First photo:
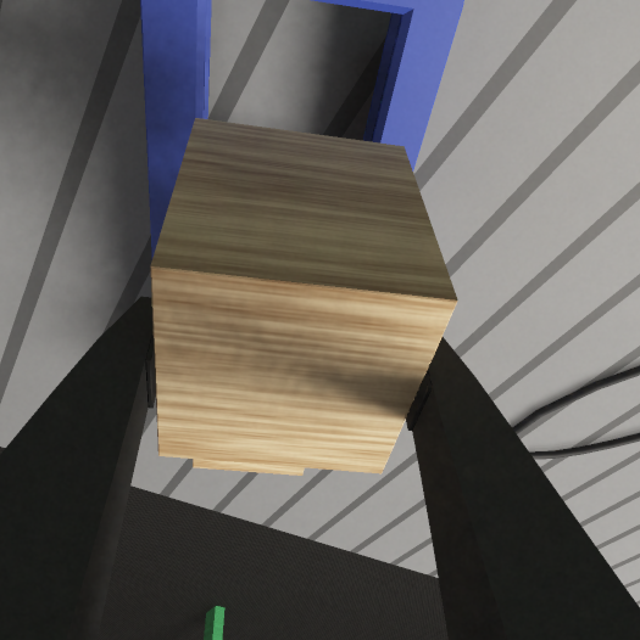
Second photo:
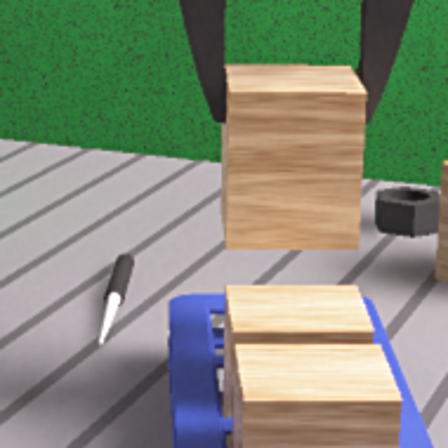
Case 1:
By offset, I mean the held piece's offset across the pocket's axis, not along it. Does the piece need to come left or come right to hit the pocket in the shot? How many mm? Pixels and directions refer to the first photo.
Right, 1.7 mm
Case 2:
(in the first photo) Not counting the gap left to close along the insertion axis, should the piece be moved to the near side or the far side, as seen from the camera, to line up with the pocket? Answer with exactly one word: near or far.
near
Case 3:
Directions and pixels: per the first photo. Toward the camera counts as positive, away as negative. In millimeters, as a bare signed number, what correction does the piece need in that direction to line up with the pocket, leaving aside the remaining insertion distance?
13.4
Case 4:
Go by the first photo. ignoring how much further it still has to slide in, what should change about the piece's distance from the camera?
make it closer
